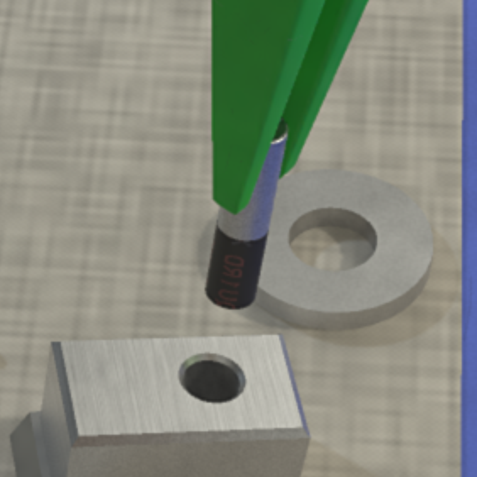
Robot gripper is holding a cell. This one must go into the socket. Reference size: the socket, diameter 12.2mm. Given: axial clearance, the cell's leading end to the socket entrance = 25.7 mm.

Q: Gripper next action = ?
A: It's lined up and straight, so slide it straight in.
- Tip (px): x=230, y=293
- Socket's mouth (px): x=212, y=377
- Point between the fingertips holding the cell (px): x=252, y=186
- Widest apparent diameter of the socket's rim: 58 px
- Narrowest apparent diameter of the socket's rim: 42 px
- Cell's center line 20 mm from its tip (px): x=243, y=219
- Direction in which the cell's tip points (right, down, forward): [-0.11, 0.67, 0.73]
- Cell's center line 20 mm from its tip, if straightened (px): x=245, y=222
